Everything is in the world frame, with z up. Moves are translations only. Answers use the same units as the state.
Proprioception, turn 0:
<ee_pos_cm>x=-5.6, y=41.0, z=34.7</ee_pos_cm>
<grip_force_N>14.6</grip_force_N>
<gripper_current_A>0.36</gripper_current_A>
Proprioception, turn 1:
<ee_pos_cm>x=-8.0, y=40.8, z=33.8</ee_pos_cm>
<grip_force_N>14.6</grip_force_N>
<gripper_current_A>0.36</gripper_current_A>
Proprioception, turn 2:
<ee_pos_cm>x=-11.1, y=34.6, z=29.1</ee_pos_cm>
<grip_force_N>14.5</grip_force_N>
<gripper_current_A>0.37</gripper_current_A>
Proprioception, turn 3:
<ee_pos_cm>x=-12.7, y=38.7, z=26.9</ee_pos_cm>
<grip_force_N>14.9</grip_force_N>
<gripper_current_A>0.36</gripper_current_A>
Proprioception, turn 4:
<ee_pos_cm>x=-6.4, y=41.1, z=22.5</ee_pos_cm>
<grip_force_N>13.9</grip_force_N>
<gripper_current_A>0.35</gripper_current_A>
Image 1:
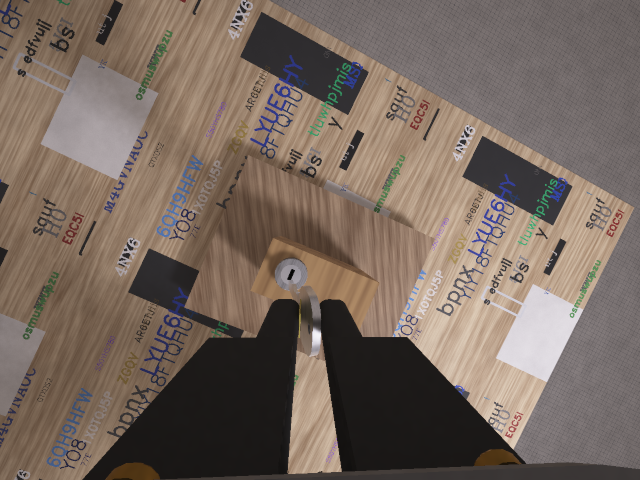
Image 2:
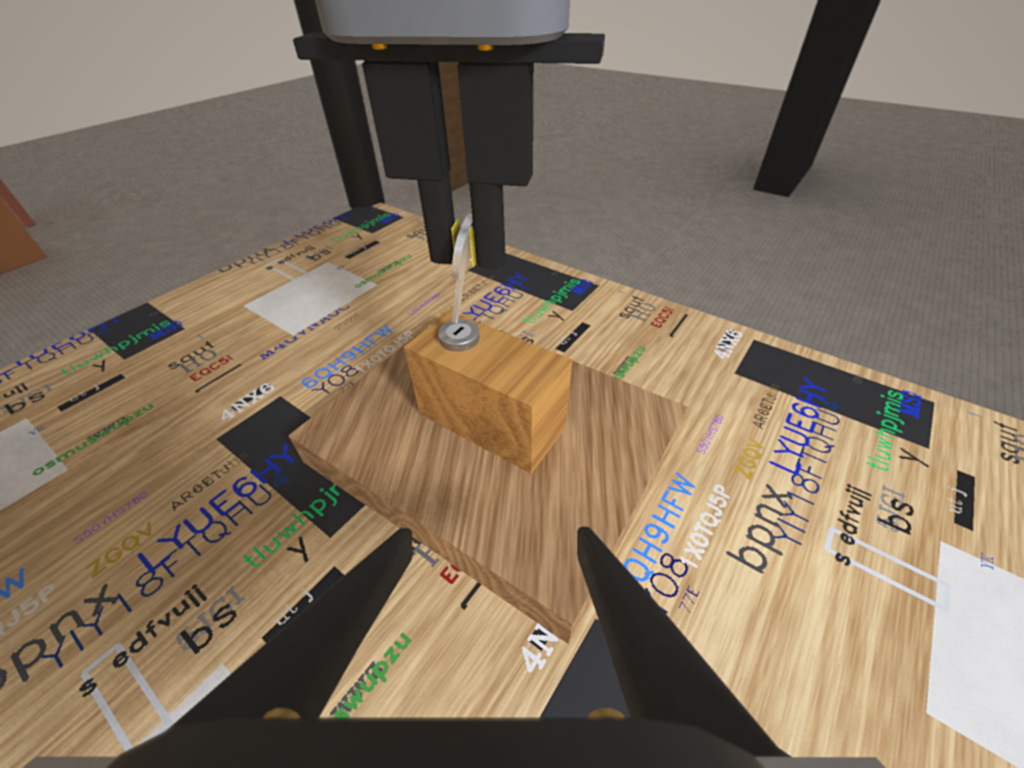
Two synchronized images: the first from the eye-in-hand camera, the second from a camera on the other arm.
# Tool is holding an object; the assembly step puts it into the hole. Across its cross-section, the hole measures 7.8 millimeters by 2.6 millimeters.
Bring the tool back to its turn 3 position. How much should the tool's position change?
x=-6.3, y=-2.4, z=4.4
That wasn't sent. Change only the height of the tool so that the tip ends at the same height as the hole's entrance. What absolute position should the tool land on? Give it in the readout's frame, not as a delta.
x=-6.4, y=41.1, z=21.6
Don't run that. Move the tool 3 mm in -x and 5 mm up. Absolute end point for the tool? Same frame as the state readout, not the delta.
x=-6.7, y=41.1, z=23.0
